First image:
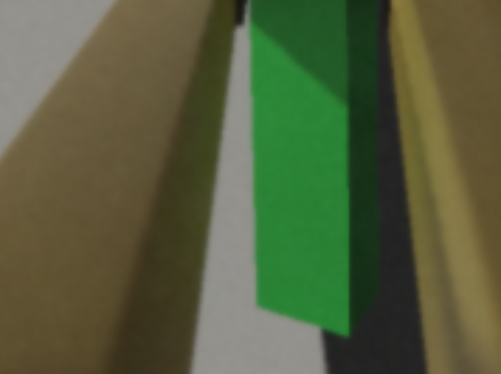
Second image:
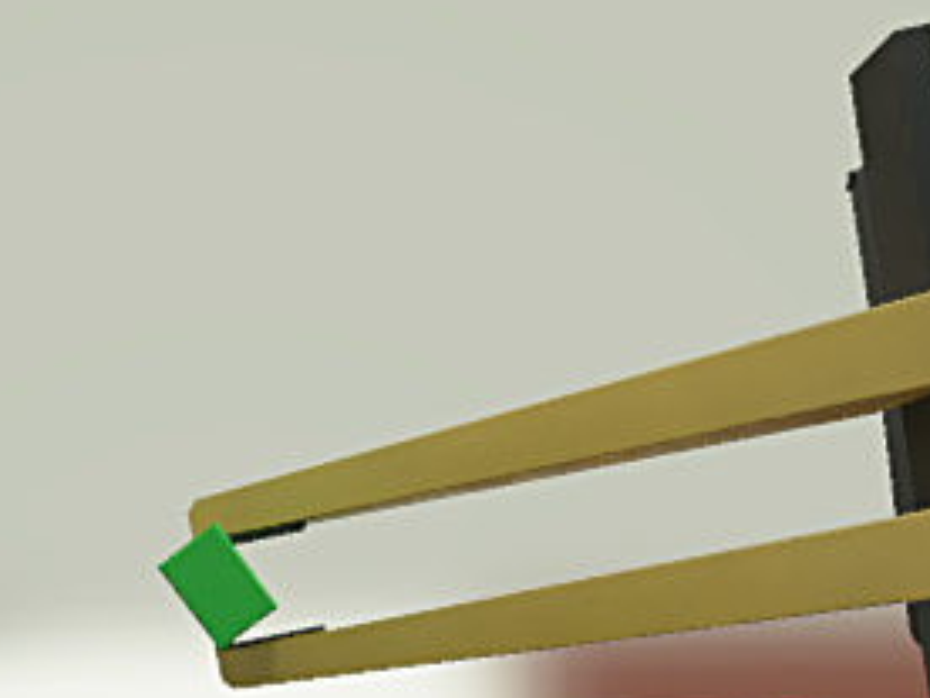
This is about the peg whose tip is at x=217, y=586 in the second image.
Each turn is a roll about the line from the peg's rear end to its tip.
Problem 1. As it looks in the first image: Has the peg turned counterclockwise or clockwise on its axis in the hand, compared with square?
Clockwise

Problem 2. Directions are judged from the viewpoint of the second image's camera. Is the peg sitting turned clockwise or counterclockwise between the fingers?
Counterclockwise

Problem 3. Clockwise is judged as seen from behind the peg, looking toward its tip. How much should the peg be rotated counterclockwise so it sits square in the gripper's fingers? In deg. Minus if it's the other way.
25

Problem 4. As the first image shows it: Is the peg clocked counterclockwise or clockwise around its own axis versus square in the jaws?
Clockwise
